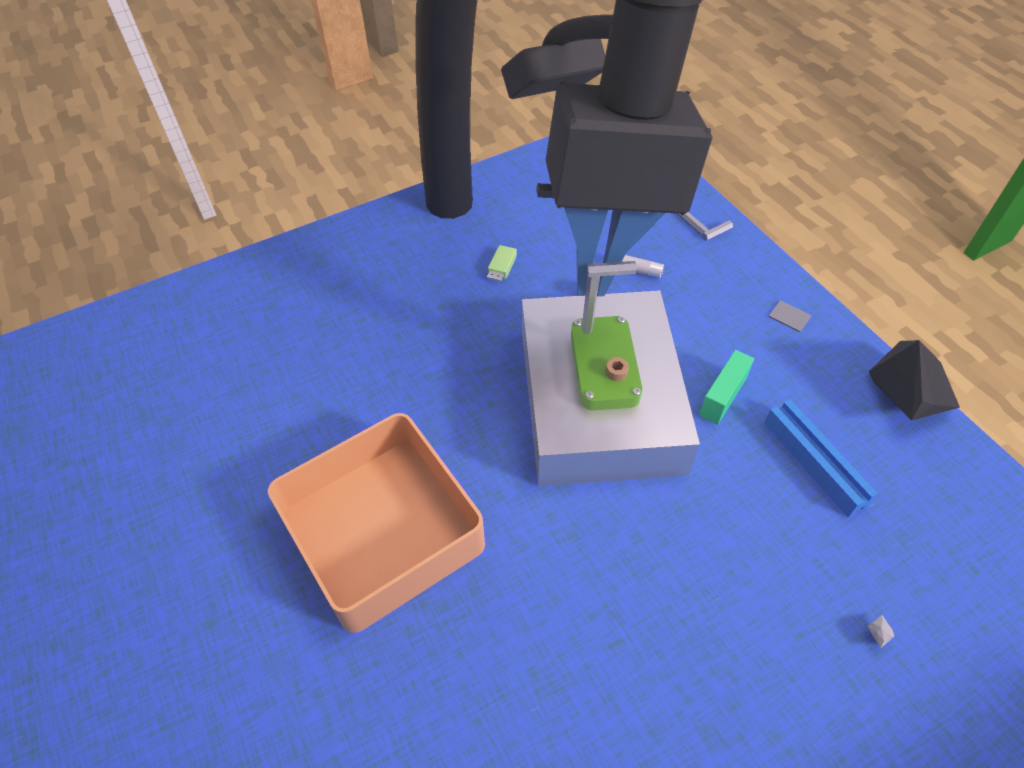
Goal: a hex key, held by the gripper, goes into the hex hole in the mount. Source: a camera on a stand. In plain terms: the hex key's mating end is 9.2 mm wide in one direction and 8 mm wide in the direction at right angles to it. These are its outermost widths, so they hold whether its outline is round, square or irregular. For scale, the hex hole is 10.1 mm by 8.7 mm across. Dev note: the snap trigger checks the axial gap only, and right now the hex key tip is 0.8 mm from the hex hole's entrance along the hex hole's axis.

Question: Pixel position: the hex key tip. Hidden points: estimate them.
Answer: [586, 329]
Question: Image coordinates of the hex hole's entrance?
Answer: [617, 365]
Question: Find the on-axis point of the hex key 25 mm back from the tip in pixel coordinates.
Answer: [589, 313]
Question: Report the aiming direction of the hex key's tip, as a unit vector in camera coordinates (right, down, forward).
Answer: [0.02, 0.45, 0.89]
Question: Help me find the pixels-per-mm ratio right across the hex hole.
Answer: 1.3
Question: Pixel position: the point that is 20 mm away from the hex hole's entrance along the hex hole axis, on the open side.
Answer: [620, 349]
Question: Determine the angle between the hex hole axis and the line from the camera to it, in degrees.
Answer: 38
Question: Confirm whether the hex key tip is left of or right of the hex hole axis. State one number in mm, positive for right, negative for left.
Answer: -27.7
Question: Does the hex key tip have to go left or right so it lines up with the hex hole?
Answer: Right
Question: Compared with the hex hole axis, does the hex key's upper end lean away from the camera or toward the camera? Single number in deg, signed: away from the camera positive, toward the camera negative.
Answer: -10
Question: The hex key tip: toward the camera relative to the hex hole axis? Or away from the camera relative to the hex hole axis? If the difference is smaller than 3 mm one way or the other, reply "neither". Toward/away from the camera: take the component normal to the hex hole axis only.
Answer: Away
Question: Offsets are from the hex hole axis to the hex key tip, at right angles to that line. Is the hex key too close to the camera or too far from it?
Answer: Too far
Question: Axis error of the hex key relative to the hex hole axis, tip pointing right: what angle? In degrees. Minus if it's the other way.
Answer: -1
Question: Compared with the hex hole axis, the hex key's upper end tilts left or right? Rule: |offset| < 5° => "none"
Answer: none
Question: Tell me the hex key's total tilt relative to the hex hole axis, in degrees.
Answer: 10
